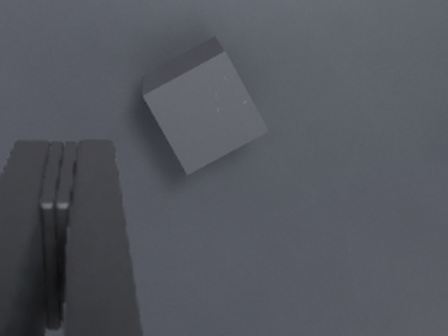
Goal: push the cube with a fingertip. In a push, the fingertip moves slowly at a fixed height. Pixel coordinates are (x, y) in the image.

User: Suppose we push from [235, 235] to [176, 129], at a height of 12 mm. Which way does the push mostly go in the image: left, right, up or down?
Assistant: up

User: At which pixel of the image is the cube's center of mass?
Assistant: [201, 102]

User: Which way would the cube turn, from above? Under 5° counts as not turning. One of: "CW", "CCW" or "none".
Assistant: CW
